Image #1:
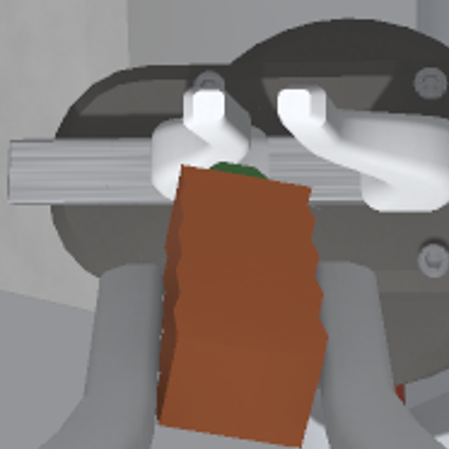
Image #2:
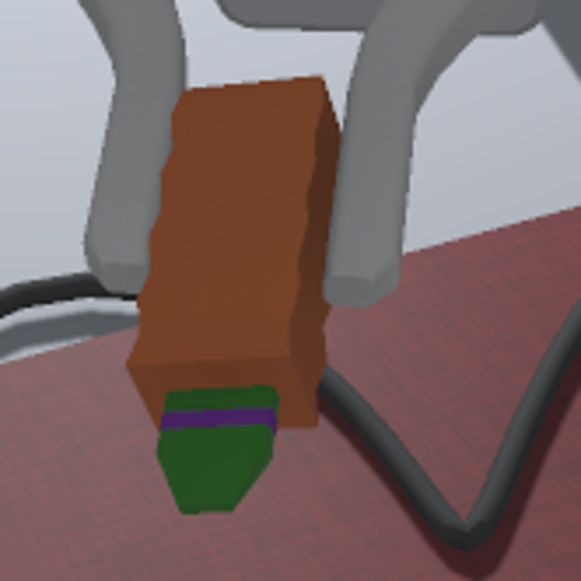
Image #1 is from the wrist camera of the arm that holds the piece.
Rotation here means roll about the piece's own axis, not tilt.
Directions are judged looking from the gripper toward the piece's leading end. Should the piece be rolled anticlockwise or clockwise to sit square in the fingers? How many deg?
12° anticlockwise

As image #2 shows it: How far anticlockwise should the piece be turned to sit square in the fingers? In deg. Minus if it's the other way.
-12

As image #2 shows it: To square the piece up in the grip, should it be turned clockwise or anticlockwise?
Clockwise
